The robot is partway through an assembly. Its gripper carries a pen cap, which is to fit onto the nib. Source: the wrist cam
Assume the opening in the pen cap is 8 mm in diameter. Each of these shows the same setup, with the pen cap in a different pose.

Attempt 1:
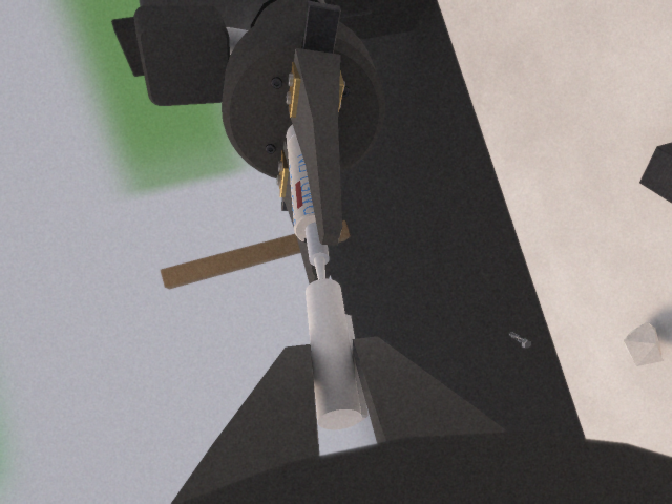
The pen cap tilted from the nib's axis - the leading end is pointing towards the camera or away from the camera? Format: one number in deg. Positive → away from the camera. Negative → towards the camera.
0
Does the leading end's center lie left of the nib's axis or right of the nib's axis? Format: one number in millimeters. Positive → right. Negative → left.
0.0
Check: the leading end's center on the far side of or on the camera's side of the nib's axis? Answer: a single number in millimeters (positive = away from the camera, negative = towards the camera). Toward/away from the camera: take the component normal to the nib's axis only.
0.0
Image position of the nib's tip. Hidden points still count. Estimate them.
(322, 282)
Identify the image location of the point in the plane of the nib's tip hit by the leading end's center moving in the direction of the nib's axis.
(322, 282)
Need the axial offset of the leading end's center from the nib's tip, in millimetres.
3.4 mm

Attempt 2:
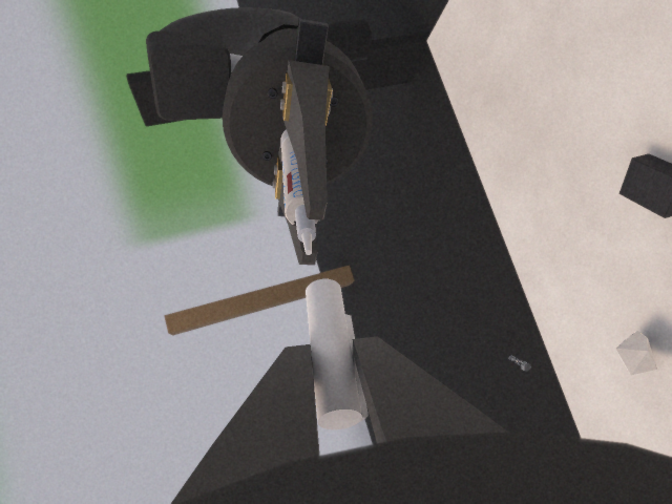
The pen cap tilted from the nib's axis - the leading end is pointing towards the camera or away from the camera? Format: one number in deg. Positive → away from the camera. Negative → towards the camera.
-6
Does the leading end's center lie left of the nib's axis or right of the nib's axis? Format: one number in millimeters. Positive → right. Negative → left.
3.3
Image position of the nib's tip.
(308, 252)
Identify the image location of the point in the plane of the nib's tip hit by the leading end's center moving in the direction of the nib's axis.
(318, 251)
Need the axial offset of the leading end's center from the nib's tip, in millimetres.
19.4 mm

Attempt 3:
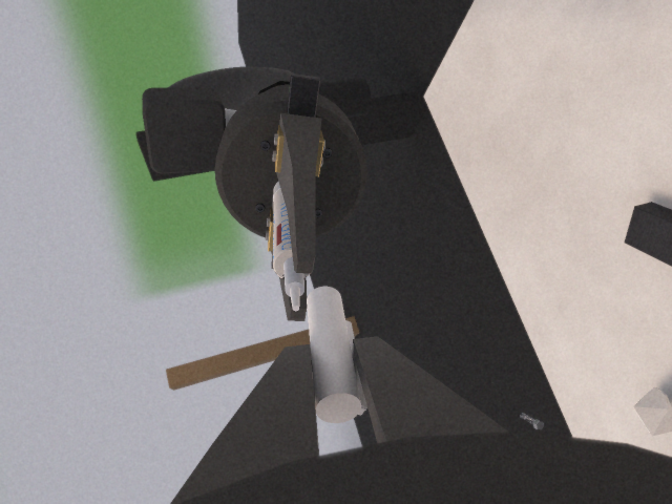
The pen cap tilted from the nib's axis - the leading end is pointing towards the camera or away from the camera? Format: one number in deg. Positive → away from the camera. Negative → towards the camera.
0
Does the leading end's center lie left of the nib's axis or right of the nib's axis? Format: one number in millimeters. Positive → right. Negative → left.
9.3
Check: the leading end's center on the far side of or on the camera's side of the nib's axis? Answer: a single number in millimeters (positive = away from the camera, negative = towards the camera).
-2.8
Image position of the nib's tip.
(296, 308)
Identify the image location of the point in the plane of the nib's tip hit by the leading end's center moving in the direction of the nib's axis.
(323, 298)
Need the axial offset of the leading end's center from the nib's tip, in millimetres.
0.5 mm

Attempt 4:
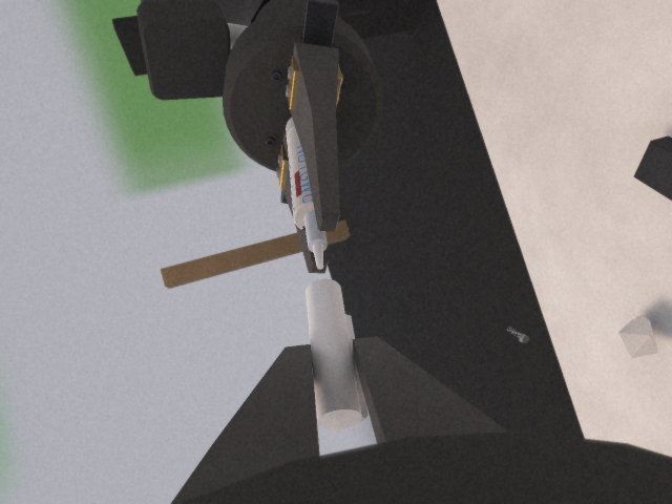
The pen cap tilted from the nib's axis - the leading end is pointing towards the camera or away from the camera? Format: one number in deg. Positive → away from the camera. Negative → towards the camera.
0
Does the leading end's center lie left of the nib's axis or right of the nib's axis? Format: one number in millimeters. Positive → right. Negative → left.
0.0
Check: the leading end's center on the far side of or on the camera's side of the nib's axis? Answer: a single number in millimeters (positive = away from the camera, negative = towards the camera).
0.0
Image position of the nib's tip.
(320, 267)
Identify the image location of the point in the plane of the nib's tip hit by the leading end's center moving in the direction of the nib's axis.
(320, 267)
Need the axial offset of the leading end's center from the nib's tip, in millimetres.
10.0 mm
